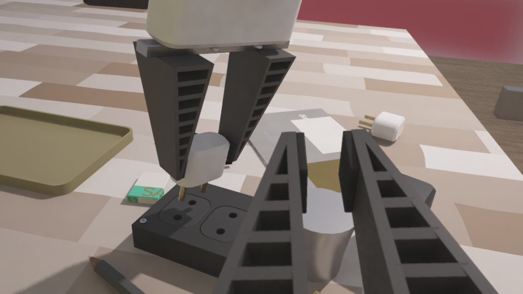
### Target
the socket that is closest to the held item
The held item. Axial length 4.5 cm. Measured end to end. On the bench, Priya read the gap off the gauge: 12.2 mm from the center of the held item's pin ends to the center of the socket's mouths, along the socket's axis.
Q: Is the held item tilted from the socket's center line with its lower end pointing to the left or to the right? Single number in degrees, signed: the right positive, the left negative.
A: -10
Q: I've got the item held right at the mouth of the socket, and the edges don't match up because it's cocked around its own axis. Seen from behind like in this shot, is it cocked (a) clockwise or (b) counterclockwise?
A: a
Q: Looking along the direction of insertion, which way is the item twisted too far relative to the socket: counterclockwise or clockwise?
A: clockwise
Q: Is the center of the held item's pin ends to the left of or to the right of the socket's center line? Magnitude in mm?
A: 5 mm right
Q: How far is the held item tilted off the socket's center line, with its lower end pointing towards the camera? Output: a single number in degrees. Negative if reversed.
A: -3
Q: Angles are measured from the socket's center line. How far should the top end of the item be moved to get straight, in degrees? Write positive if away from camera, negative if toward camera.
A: +3°
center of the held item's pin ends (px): [192, 195]
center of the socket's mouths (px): [185, 209]
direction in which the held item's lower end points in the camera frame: [-0.25, 0.84, 0.48]
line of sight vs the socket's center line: 53 degrees
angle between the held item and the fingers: 0 degrees
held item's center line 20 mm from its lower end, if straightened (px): [191, 171]
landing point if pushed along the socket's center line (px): [192, 209]
